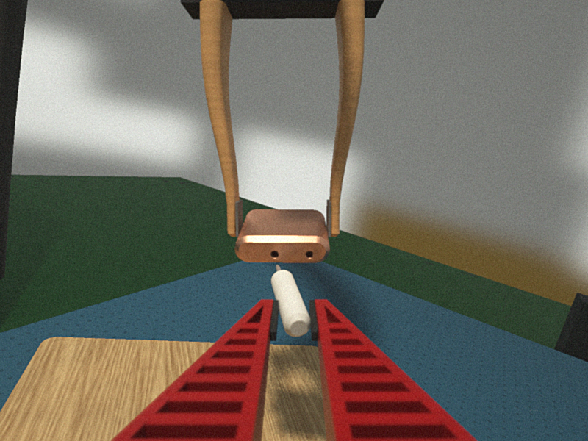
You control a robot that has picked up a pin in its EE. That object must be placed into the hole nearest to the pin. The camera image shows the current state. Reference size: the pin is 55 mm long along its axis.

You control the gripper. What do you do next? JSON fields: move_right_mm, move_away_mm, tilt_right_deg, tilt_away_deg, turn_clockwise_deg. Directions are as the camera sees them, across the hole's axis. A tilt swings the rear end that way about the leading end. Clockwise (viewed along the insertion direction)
{"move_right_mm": -1.8, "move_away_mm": -4.4, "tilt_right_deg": -11, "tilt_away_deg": 4, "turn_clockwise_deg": 0}
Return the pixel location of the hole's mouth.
(274, 254)
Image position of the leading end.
(276, 264)
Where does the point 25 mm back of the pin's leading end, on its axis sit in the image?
(285, 288)
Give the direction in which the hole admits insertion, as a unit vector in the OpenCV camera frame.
[0.02, -0.36, 0.93]
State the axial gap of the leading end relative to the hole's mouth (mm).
2.4
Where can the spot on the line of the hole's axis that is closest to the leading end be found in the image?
(274, 256)
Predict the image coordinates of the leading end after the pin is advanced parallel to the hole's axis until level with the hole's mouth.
(277, 262)
